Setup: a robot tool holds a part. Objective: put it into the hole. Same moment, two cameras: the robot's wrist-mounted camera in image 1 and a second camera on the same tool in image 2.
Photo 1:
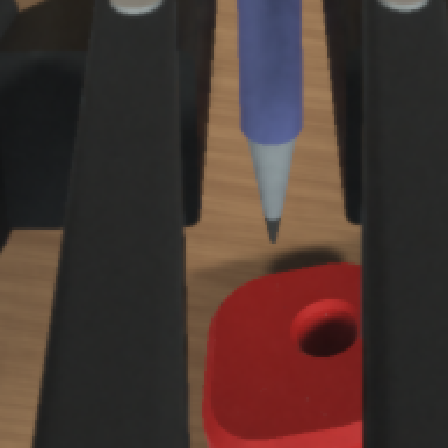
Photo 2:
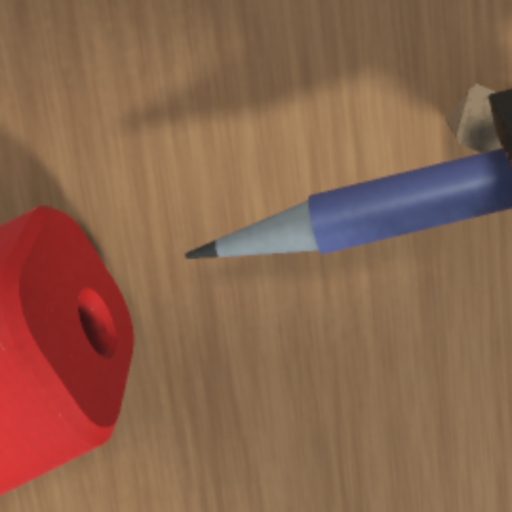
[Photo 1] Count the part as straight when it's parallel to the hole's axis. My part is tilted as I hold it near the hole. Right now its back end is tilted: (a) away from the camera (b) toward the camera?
b
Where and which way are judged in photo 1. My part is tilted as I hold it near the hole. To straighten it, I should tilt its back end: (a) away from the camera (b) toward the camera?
a
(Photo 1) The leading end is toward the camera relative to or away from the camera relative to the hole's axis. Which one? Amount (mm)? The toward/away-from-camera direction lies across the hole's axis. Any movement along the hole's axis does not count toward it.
toward, 1.6 mm
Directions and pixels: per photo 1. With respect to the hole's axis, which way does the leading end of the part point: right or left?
left
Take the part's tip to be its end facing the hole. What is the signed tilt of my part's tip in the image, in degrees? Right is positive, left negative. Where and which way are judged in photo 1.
-10°
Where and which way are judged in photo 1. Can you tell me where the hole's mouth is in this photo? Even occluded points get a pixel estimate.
[326, 327]
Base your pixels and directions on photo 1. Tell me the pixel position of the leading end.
[273, 241]
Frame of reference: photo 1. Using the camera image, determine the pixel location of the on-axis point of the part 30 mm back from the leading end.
[270, 69]
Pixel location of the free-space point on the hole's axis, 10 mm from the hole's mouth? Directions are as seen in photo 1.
[313, 272]
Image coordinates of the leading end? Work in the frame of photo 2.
[185, 256]
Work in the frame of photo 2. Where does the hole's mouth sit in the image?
[97, 322]
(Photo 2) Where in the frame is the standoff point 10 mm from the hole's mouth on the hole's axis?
[154, 294]
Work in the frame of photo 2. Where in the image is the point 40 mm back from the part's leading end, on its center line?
[437, 195]
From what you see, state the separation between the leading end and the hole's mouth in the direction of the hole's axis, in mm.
18.3 mm
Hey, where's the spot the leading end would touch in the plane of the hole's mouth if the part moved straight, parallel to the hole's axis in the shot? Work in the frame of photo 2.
[80, 308]
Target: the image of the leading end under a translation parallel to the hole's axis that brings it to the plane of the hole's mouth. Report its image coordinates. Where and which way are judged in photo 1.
[297, 344]
